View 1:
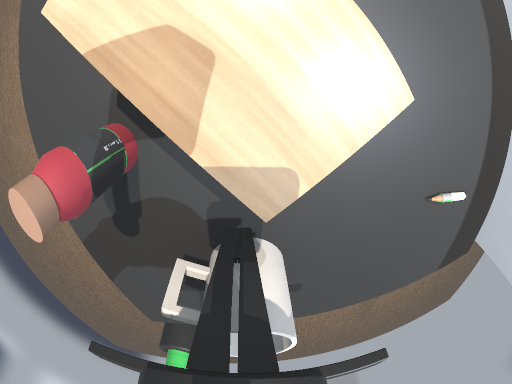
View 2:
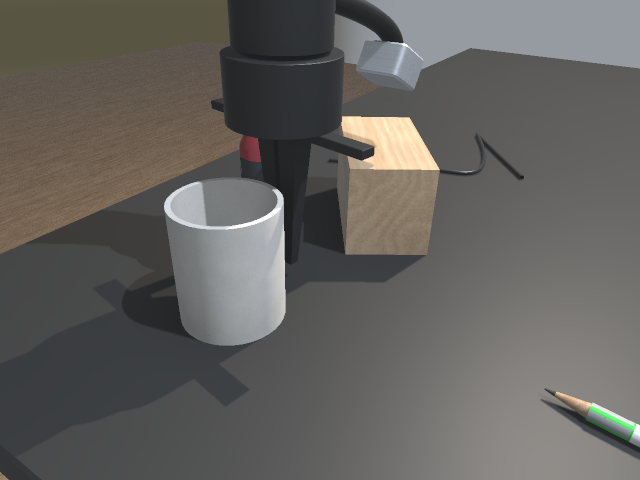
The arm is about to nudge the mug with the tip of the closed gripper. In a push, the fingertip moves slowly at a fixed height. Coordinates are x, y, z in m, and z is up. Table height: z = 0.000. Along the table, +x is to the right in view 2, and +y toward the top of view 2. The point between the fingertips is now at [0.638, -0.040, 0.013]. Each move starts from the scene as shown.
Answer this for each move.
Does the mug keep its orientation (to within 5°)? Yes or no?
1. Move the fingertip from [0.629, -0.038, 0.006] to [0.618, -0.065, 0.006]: No
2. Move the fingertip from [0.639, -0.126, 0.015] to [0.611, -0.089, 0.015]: Yes
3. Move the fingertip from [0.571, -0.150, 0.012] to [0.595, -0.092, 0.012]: Yes
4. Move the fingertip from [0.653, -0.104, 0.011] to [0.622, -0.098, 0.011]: No
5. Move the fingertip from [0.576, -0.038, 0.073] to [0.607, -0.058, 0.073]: No
